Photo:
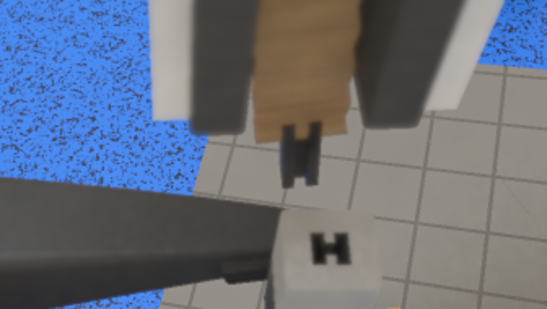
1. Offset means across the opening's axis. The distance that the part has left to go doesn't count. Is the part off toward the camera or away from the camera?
away from the camera
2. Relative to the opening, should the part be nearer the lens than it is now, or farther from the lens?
Nearer
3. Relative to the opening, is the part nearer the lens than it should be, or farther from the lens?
Farther
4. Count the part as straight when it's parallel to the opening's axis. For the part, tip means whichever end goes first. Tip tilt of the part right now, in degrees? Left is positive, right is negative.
-5.7°
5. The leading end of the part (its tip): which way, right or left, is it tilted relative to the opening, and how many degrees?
Right, 5.7°
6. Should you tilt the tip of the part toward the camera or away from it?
toward
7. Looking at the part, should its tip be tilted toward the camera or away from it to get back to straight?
toward
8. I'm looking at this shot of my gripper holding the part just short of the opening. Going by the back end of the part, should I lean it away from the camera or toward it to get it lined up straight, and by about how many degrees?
Away from the camera, 4.5°
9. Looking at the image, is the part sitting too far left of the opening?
Yes
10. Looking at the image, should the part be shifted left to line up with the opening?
No
